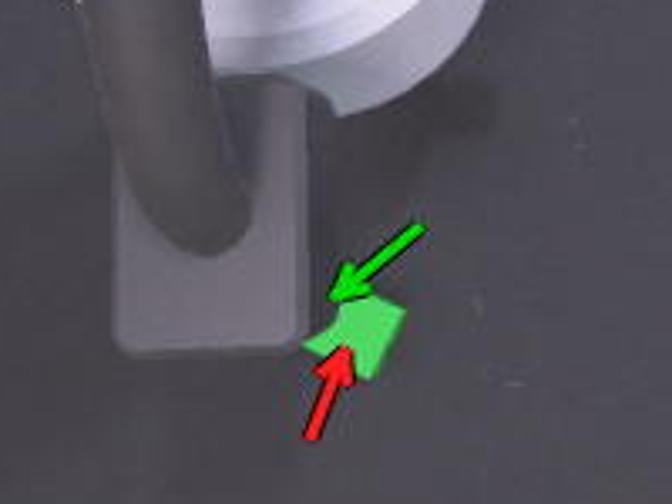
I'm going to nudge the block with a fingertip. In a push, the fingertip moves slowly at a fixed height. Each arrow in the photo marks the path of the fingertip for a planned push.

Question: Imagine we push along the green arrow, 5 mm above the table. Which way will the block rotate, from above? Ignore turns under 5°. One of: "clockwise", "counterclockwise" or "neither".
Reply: counterclockwise
